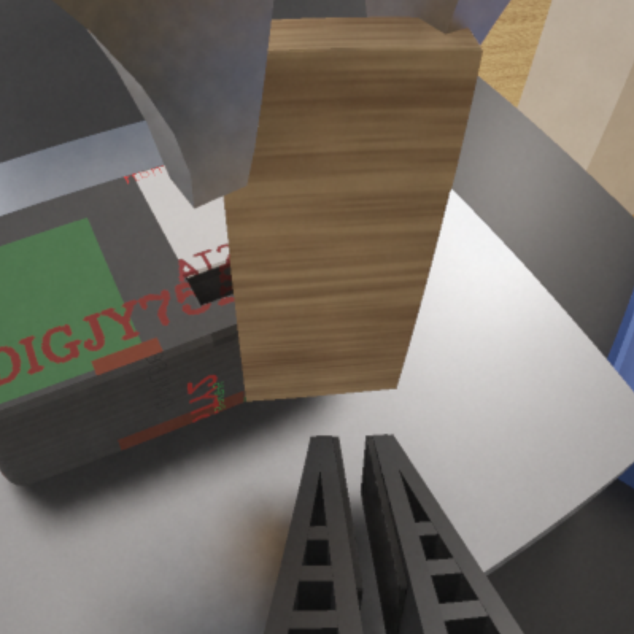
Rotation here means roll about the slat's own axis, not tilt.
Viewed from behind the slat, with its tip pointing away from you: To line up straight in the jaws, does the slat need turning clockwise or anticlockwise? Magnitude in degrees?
28 deg anticlockwise
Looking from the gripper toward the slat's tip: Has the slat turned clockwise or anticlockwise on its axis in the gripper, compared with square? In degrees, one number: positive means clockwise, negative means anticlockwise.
28
